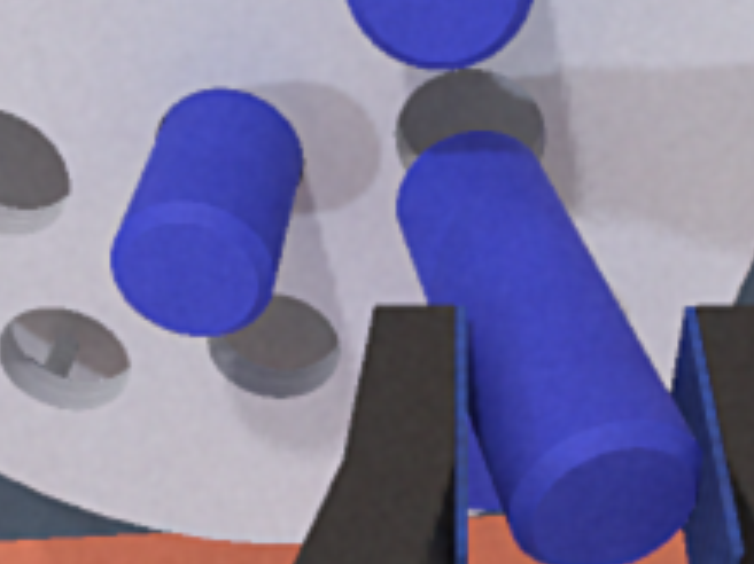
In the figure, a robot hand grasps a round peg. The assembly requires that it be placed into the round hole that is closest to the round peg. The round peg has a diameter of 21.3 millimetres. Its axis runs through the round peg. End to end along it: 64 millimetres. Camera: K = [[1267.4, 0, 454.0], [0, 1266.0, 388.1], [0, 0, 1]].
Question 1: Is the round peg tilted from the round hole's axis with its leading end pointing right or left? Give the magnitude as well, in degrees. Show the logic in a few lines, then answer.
Leading end at [468, 192]
50 mm back along its center line: [574, 424]
If it were straight, that would be at [462, 429]
The difference has a component of 112.2 px right
At about 9.18 px/mm, that's 112.2 / 9.18 = 12.2 mm
Its tail end leans asin(12.2 / 50) = 14° that way, so its leading end points left
Answer: left, 14 degrees
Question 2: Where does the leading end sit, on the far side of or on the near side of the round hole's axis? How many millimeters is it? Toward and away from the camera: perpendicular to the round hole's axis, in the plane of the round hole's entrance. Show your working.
Leading end at [468, 192], round hole at [470, 138]
Gap along the axis ≈ 12.6 mm
Pushed straight in, it lands at [469, 148]
Its miss has a component of 9.9 px to the far side
Scale that way ≈ 6.12 px/mm
Offset = 9.9 / 6.12 = 1.6 mm
Answer: far side, 1.6 mm
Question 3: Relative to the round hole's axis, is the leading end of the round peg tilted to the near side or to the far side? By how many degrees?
0 degrees
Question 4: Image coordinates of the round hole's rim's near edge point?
[471, 68]
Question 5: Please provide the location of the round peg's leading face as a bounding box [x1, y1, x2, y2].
[407, 136, 528, 245]
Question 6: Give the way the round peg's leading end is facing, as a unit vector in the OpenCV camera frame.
[-0.22, -0.62, 0.75]
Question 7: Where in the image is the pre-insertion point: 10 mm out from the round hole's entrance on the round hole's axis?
[469, 173]
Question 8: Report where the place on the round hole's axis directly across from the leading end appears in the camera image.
[469, 182]
